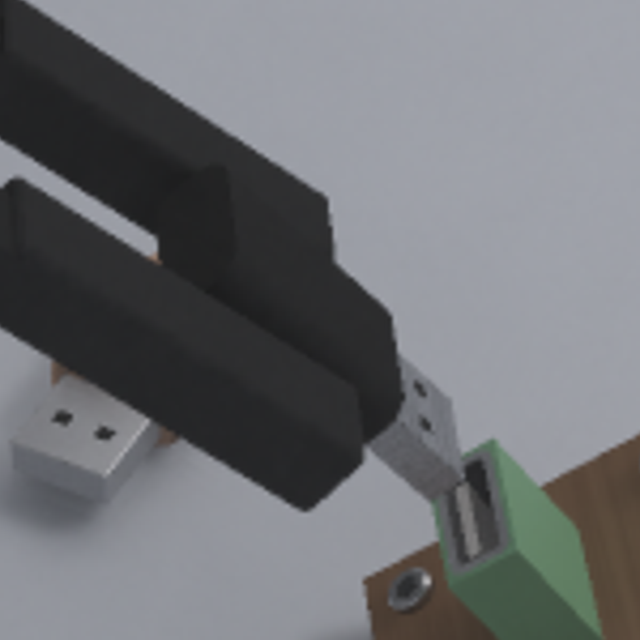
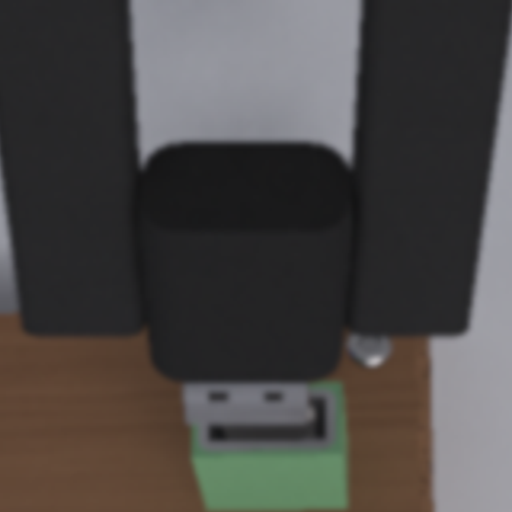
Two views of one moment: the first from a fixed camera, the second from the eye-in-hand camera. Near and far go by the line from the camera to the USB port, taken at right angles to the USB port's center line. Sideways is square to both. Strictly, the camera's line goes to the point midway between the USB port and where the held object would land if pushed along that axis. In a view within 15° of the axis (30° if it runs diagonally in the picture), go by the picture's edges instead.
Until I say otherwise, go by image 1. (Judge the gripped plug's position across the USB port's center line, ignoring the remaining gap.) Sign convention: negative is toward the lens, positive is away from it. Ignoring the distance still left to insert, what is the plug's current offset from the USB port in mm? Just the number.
-2.3
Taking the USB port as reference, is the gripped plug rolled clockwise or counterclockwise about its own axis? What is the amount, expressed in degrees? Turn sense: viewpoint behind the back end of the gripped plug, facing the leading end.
Counterclockwise, 1°
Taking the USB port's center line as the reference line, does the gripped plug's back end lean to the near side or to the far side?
Far side
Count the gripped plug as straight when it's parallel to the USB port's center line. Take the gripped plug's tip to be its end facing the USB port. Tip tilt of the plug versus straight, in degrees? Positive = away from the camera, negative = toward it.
-7°
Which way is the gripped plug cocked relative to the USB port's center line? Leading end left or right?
Right
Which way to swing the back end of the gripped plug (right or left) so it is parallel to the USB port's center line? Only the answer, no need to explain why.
Right
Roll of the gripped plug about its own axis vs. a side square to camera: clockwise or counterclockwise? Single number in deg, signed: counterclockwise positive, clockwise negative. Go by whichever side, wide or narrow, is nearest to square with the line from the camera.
-25
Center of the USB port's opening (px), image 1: [471, 511]
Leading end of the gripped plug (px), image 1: [441, 451]
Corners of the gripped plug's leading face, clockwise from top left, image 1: [416, 423], [452, 399], [466, 480], [430, 504]
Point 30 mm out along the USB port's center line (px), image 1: [309, 339]
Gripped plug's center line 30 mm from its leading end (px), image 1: [243, 276]
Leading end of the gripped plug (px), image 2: [245, 405]
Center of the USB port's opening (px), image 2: [267, 419]
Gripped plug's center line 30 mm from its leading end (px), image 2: [245, 234]
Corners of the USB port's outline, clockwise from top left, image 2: [208, 399], [326, 397], [326, 440], [207, 442]
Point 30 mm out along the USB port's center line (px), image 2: [244, 294]
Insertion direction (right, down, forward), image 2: [0.08, 0.35, 0.94]
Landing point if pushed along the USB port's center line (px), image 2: [253, 443]
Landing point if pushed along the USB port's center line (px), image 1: [495, 509]
